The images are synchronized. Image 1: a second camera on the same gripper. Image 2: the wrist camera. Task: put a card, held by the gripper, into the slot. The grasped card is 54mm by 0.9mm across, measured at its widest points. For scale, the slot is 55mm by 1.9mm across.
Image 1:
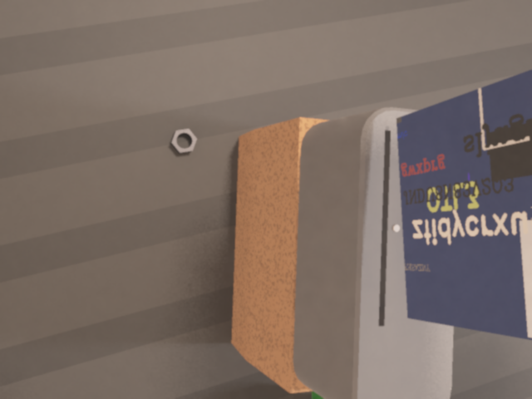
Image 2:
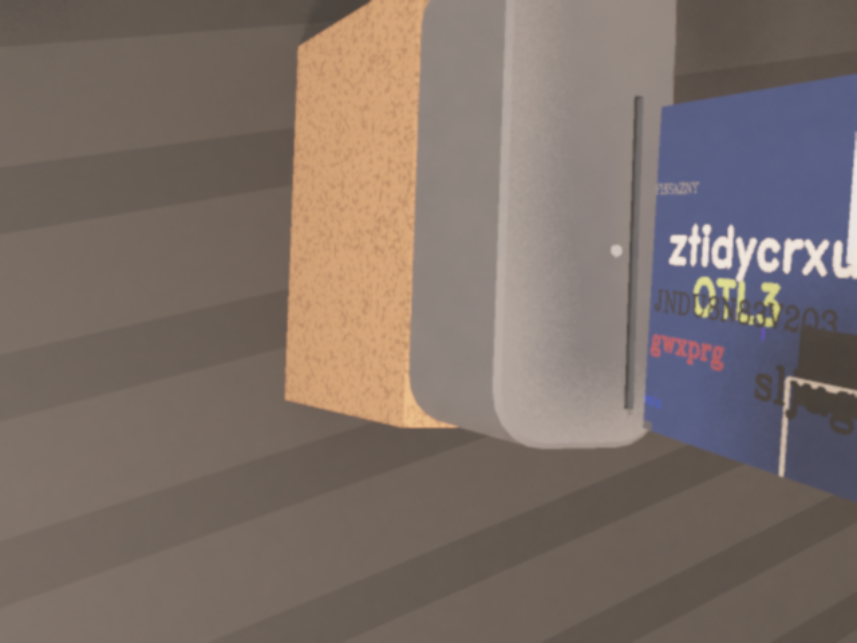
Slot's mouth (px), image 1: (384, 228)
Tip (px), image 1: (402, 216)
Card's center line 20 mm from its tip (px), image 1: (452, 212)
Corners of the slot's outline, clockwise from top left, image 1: (385, 131), (390, 132), (384, 324), (378, 324)
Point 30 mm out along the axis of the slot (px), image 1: (459, 235)
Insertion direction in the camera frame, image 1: [-0.38, 0.00, 0.92]
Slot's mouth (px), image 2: (633, 252)
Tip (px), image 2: (653, 269)
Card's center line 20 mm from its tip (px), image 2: (736, 277)
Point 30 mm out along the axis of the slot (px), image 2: (755, 240)
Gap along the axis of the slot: 7 mm
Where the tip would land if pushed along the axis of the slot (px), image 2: (629, 271)
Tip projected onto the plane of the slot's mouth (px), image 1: (387, 215)

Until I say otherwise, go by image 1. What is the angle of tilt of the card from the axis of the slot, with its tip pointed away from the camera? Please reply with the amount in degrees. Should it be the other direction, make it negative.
+1

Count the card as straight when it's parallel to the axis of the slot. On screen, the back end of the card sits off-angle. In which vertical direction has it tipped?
Up

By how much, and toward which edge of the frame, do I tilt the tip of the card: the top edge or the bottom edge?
5° toward the top edge

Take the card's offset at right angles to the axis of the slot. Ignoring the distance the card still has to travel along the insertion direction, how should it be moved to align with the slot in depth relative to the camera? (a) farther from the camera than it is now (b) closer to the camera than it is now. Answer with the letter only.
b

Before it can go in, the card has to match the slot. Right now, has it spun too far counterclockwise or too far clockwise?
counterclockwise

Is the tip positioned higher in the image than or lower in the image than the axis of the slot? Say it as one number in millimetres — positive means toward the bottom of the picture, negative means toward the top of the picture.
-3

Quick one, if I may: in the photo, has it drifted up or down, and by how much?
Up, 3 mm
